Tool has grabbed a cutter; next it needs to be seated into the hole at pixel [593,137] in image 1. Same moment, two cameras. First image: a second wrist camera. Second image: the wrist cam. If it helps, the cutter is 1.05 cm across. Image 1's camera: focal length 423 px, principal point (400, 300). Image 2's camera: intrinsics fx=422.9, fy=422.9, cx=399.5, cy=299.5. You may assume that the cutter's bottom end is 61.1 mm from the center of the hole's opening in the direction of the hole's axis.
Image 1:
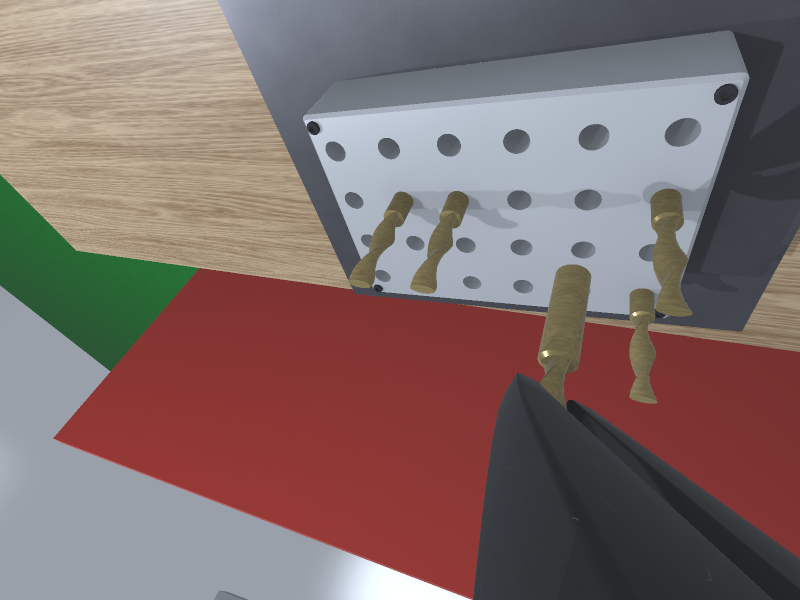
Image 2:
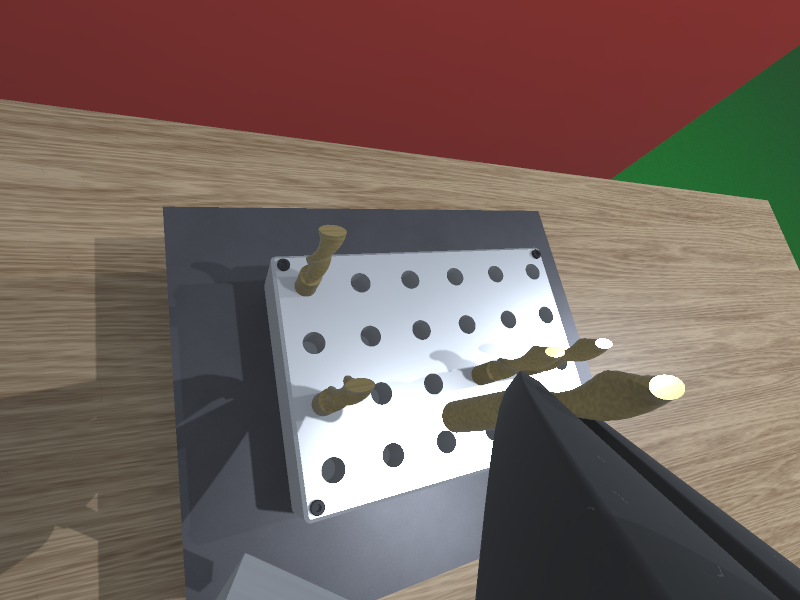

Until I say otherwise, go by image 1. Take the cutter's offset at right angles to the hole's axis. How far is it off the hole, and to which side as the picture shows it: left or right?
1.5 mm to the left
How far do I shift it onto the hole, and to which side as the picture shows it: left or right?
1.5 mm to the right
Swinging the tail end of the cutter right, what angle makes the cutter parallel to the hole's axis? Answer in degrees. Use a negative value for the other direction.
+2
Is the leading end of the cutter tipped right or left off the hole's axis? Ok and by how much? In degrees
2 degrees right
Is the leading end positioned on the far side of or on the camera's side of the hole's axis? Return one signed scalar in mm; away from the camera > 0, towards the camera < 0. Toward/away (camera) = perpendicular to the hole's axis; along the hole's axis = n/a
+12.1
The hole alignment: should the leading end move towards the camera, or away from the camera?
Towards
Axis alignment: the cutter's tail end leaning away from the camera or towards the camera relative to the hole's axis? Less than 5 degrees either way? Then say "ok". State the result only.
ok
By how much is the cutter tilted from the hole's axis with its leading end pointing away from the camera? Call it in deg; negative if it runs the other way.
+1
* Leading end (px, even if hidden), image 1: (573, 274)
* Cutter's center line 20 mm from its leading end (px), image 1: (564, 322)
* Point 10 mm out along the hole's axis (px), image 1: (592, 151)
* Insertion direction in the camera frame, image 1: [0.32, -0.74, 0.58]
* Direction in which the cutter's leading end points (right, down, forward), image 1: [0.36, -0.73, 0.58]
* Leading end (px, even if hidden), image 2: (453, 417)
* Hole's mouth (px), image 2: (393, 455)
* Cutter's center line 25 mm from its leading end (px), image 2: (497, 410)
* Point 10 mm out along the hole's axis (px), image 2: (401, 455)
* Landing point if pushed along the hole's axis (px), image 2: (391, 427)
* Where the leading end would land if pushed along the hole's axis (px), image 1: (586, 166)
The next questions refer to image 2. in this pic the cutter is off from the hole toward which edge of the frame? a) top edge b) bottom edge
a
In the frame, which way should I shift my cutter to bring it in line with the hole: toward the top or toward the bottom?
bottom
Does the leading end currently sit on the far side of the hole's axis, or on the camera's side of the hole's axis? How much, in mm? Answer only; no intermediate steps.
0.2 mm to the far side
